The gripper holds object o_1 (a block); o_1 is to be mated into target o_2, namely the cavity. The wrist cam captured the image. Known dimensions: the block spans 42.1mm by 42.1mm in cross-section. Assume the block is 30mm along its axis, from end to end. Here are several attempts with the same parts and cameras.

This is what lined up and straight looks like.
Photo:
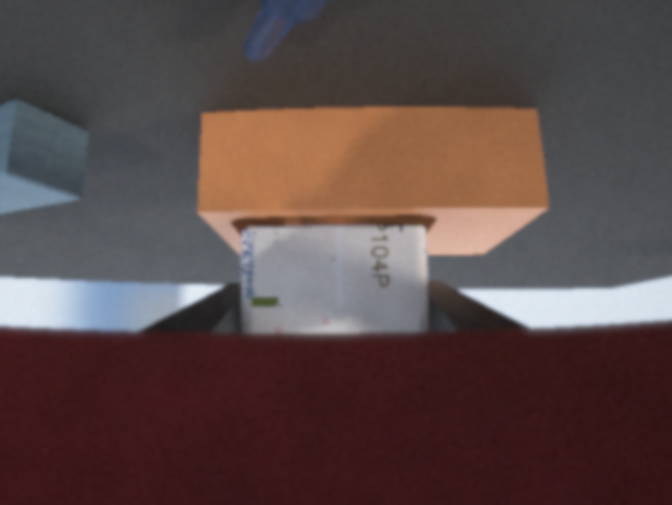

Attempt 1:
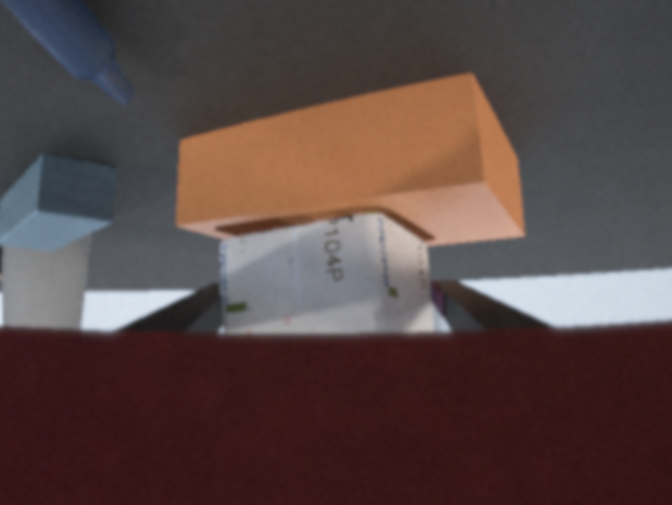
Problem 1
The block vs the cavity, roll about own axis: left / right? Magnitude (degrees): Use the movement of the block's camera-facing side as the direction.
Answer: 2 deg right
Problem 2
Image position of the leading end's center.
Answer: (328, 241)
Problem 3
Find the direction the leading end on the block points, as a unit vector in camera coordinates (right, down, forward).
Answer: [-0.05, -0.97, 0.22]

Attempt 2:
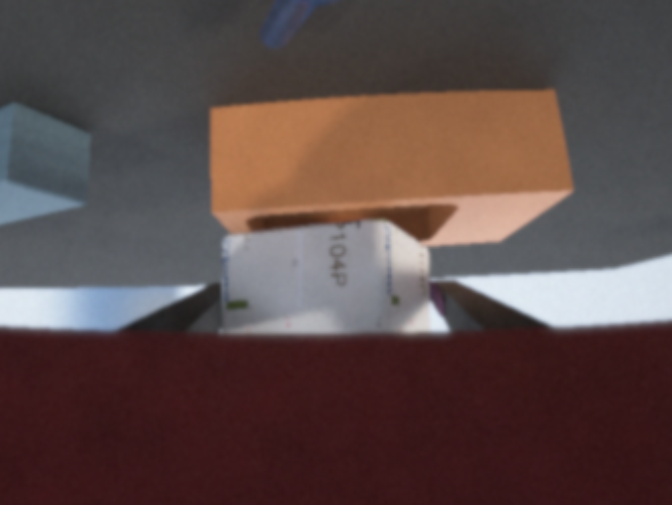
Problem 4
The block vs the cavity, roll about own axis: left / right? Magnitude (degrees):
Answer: 22 deg left
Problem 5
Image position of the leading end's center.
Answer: (332, 242)
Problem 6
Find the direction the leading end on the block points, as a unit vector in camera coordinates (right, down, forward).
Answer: [0.01, -0.98, 0.19]

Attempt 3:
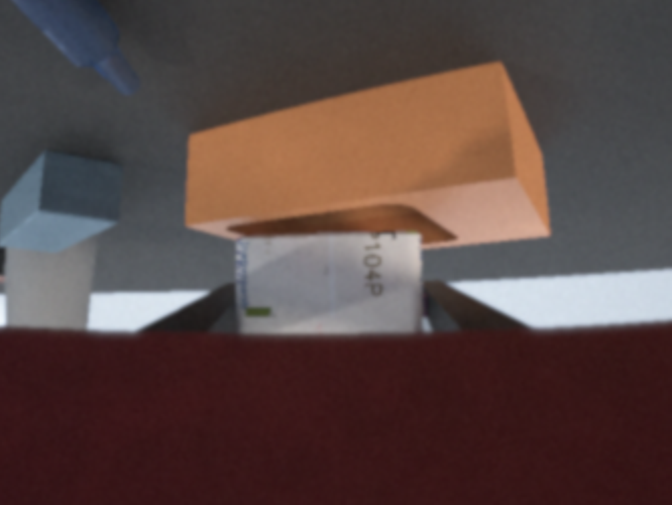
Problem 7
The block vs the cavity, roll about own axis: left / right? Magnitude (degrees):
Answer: 23 deg right
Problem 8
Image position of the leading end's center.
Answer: (332, 244)
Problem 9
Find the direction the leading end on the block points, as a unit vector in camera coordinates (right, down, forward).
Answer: [-0.01, -0.99, 0.13]

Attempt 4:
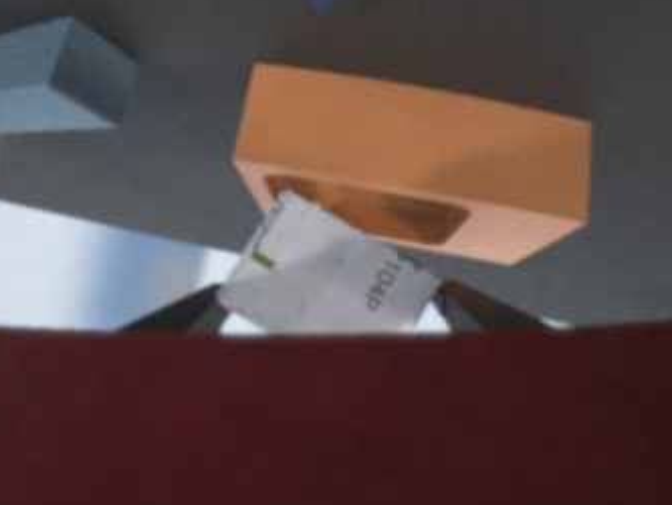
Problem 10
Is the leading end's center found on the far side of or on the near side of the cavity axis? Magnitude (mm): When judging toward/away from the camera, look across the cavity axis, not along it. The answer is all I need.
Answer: 4.0 mm to the far side
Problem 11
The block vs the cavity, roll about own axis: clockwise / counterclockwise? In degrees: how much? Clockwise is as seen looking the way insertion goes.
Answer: 5 deg counterclockwise
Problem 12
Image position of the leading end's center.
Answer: (365, 249)
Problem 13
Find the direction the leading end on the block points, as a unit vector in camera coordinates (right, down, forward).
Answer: [0.54, -0.84, 0.08]

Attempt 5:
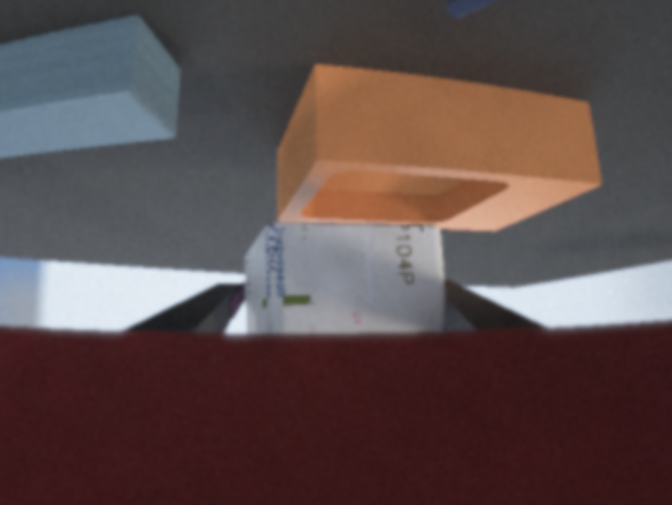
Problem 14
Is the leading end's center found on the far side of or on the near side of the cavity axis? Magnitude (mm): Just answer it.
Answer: 6.2 mm to the near side
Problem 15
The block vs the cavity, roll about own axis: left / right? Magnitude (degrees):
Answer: 2 deg right
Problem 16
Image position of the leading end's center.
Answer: (334, 241)
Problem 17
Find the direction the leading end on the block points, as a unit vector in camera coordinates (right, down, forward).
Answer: [-0.03, -0.98, 0.20]

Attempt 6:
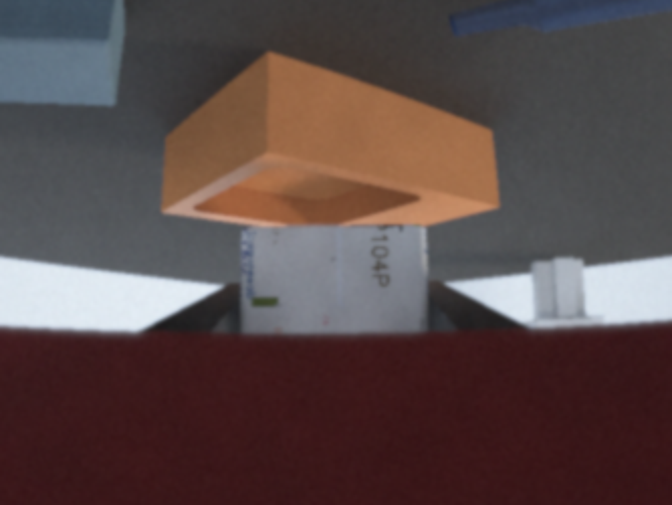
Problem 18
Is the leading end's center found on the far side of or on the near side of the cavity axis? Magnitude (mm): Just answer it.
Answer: 2.4 mm to the near side
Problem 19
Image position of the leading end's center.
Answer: (333, 242)
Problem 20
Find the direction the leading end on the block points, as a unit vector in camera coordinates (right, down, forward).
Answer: [0.01, -0.98, 0.19]

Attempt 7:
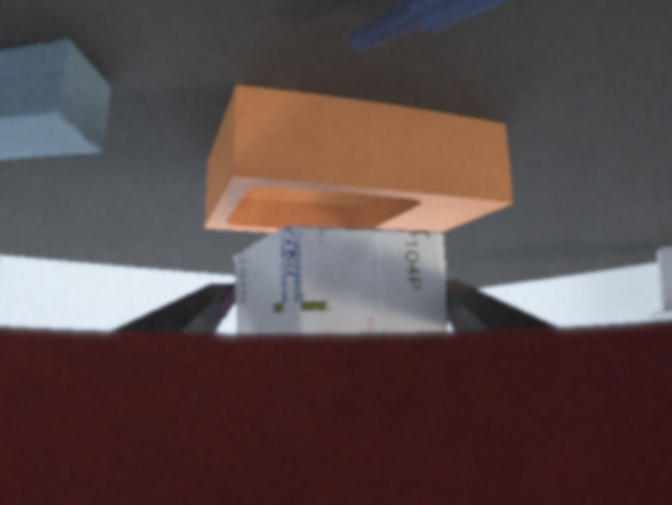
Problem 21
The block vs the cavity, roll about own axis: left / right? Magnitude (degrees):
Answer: 7 deg right
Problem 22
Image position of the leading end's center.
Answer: (332, 243)
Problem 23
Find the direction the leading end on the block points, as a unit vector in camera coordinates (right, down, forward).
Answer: [-0.03, -0.99, 0.17]
